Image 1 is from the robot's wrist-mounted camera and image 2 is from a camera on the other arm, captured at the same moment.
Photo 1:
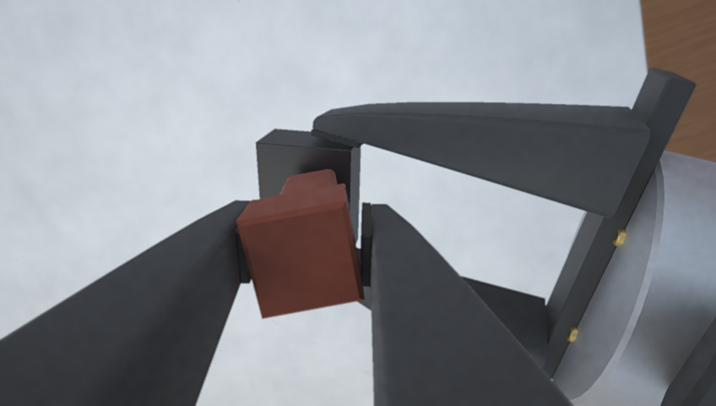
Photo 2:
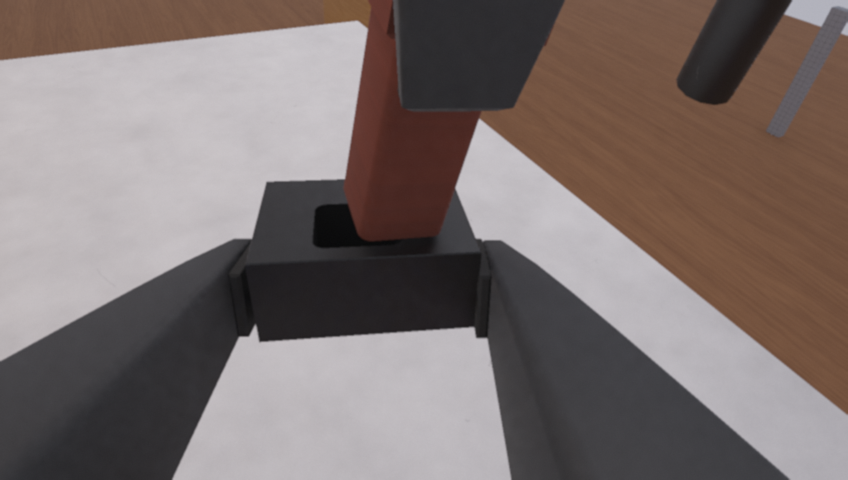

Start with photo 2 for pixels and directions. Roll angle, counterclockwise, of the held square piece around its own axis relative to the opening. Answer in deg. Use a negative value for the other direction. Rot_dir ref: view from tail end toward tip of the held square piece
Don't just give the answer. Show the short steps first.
Across its tip, its midline runs from [354, 214] to [424, 210]
Matched to the opening, that would run from [353, 208] to [426, 215]
So it's rolled about 12° counterclockwise
=> +12
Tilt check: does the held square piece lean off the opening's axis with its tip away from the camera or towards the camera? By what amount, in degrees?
Away, 13 deg
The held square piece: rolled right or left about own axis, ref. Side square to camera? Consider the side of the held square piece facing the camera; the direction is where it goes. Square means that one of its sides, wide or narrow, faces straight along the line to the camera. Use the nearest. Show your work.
Across its tip, its midline runs from [354, 214] to [424, 210]
Square to the camera, that would run from [354, 203] to [426, 220]
So it's rolled about 25° right
=> Right
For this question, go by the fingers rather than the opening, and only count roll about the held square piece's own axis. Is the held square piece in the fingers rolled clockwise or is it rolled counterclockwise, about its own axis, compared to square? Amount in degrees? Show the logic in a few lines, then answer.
Across its tip, its midline runs from [354, 214] to [424, 210]
Square in the fingers, that would run from [353, 208] to [426, 215]
So it's rolled about 12° counterclockwise
=> Counterclockwise, 12 deg
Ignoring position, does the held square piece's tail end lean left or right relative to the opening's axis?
Right
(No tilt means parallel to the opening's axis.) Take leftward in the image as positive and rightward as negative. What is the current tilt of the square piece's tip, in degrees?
10°
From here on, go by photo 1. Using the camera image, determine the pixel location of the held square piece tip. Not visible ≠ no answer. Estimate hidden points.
[314, 195]
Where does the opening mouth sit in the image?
[315, 209]
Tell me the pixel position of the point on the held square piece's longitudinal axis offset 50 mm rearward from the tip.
[303, 255]
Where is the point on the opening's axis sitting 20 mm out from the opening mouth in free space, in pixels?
[295, 239]
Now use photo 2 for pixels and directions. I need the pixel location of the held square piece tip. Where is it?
[390, 212]
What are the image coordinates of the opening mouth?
[356, 223]
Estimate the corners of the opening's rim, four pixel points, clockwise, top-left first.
[315, 204], [395, 201], [403, 244], [311, 249]
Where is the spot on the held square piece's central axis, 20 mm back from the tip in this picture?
[413, 118]
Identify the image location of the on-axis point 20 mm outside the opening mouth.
[352, 118]
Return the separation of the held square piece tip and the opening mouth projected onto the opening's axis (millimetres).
2.5 mm
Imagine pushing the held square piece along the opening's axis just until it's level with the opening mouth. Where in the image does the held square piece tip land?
[390, 223]
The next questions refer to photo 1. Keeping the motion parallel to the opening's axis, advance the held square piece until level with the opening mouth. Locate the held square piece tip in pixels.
[316, 192]
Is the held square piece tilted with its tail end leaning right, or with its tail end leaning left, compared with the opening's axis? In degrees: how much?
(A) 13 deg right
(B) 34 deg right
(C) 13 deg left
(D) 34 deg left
A
